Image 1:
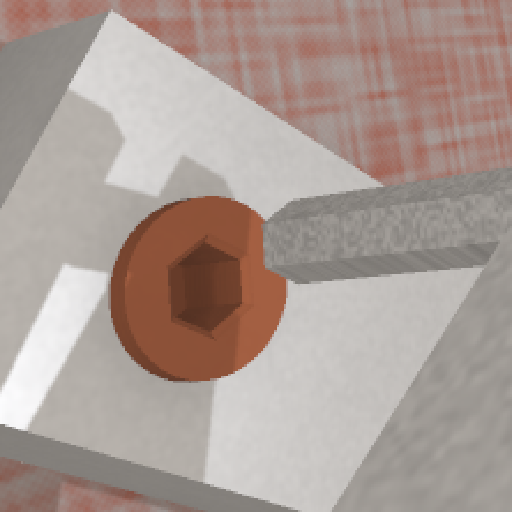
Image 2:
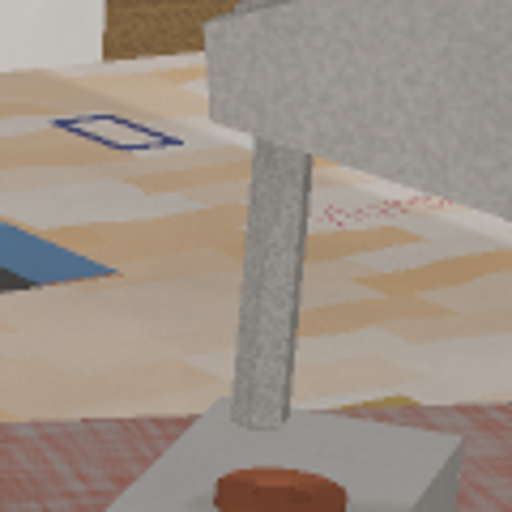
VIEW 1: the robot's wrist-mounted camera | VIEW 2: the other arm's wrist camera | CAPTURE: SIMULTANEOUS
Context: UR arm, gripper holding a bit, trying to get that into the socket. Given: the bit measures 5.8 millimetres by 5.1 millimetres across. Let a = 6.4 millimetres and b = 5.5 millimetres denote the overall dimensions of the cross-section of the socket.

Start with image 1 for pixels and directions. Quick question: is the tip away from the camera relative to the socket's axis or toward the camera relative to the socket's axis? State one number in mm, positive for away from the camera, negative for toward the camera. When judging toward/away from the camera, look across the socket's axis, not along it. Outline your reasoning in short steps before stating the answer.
Image 1: tip at (290, 242), socket at (212, 286)
Image 2: tip at (259, 422), socket at (281, 490)
Let g be the gap along the axis, d the offset away from image 1's camera, and s the offset downward in image 1
s ≈ -2.4 mm
In image 1 it looks 5.0 mm out along the axis: 0.59 g + 0.81 d + 0.02 s = 5.0
In image 2 it looks 6.4 mm out along the axis: 0.94 g + 0.34 d + 0.09 s = 6.4
Solving: g = 6.5 mm, d = 1.5 mm
Final answer: 1.5
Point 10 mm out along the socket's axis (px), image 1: (311, 275)
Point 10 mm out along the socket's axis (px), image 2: (289, 393)
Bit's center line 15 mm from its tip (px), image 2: (272, 273)
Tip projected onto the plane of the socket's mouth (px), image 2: (253, 485)
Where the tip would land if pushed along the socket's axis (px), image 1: (228, 250)
